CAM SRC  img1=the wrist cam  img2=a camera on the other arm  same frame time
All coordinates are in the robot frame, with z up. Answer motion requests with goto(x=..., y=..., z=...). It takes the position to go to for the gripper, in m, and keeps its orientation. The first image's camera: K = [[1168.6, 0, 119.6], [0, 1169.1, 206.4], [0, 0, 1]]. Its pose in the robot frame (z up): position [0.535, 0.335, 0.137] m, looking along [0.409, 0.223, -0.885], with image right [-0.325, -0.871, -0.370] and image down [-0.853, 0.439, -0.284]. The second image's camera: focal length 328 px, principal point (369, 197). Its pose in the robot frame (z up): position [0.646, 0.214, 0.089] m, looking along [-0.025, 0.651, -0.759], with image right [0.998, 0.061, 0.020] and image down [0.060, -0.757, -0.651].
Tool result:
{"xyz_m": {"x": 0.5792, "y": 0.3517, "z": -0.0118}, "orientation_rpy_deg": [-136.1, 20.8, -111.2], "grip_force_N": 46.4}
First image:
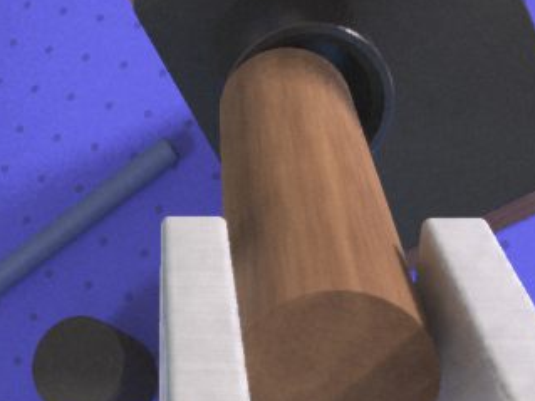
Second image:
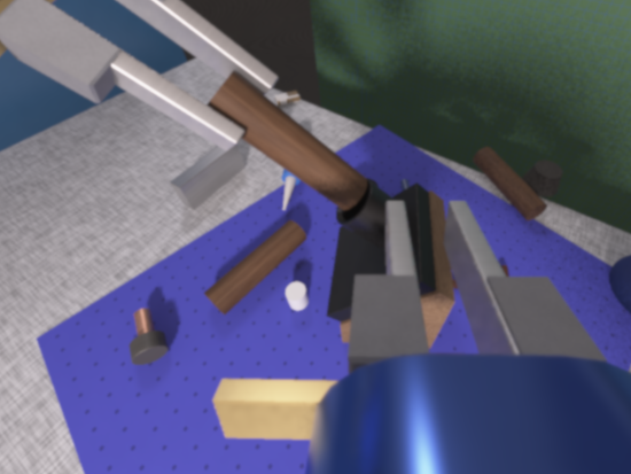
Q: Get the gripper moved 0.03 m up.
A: goto(x=0.5792, y=0.3517, z=0.0182)
